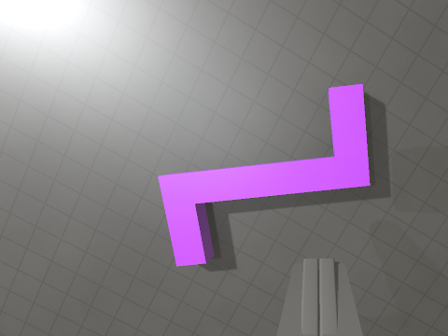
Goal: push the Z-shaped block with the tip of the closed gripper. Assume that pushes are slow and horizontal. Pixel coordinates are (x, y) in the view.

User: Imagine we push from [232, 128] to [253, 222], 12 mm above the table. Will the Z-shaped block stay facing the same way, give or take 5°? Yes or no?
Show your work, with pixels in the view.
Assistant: In the view, it goes mostly down.
The center of mass is at [266, 179].
The push's line passes left of the center of mass.
Pushing down, left of the center of mass, turns it counterclockwise.
Answer: No
